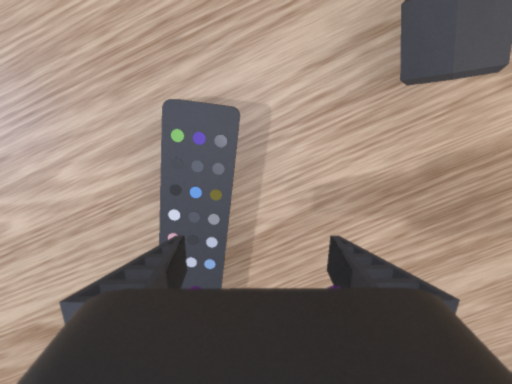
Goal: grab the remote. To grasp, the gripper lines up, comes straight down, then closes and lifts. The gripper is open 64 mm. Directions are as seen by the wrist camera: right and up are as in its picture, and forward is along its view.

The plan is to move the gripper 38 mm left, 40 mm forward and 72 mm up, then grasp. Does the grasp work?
Yes

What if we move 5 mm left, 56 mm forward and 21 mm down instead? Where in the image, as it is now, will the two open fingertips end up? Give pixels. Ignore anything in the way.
(200, 267) and (298, 266)

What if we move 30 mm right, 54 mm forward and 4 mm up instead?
(254, 228) and (353, 228)
